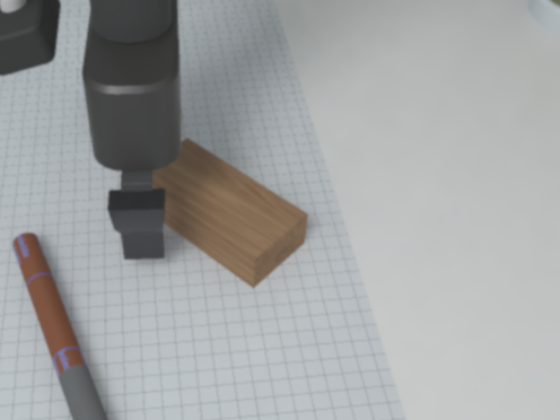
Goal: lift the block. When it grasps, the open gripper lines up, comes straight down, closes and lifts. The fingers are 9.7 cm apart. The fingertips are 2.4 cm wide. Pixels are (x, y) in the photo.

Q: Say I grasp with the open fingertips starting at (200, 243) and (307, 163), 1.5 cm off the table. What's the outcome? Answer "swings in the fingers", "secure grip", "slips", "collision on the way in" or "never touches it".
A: secure grip
